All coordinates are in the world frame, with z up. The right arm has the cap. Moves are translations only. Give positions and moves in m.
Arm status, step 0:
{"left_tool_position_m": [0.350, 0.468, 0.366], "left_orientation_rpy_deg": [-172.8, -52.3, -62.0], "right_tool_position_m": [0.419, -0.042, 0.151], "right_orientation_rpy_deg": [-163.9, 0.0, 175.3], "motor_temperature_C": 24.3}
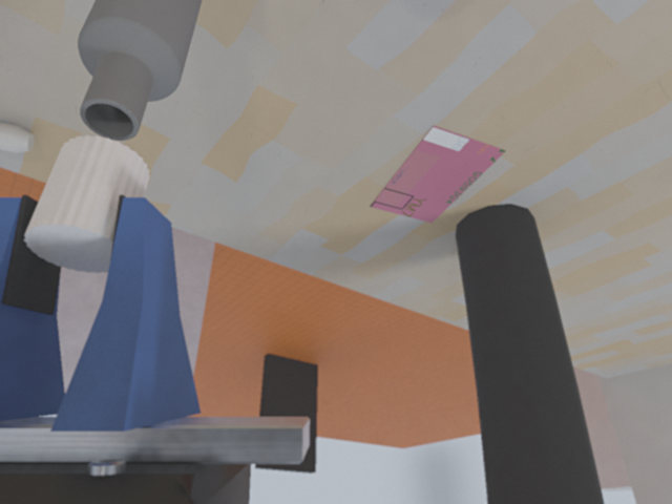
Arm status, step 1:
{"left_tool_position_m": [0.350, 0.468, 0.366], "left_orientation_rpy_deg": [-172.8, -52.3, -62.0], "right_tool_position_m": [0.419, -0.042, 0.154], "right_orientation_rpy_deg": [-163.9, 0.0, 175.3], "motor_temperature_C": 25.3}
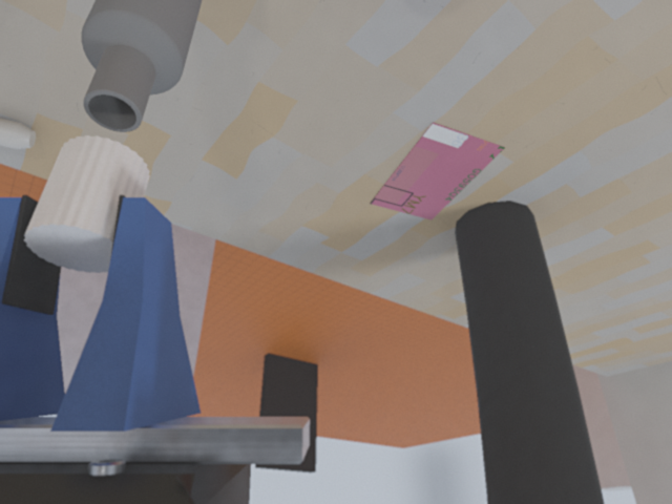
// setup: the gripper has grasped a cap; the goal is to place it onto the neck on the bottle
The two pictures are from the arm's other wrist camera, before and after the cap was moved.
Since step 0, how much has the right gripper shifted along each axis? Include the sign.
[0.000, 0.000, 0.003]

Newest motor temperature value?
25.3 C

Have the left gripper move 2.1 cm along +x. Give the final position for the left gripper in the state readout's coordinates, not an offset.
[0.371, 0.468, 0.366]

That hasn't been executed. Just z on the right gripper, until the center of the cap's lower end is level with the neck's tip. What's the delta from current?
[0.000, 0.000, -0.013]
